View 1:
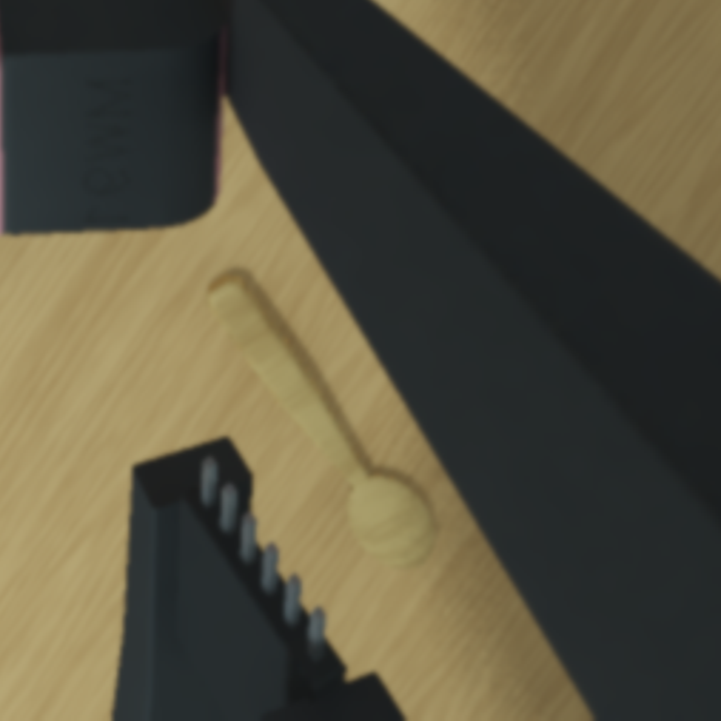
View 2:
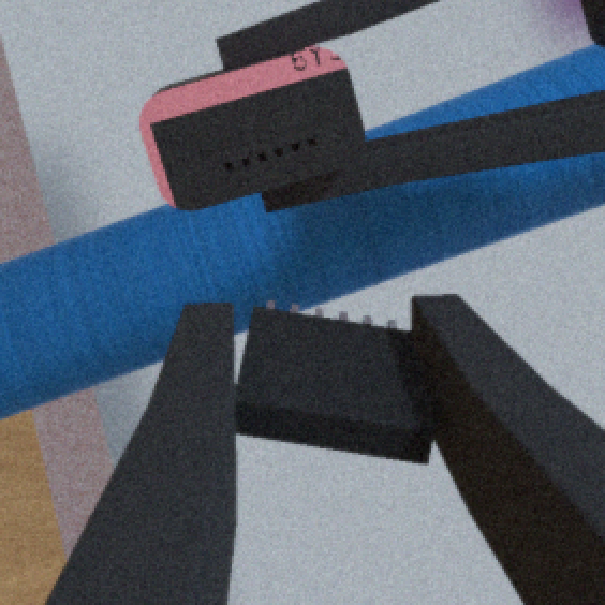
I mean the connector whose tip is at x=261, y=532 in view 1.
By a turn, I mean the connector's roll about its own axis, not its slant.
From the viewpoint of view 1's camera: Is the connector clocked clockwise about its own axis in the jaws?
no
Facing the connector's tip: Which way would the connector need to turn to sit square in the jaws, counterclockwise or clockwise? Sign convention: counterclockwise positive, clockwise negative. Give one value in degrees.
-9
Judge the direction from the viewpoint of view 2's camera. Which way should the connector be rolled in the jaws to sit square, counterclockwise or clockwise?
counterclockwise
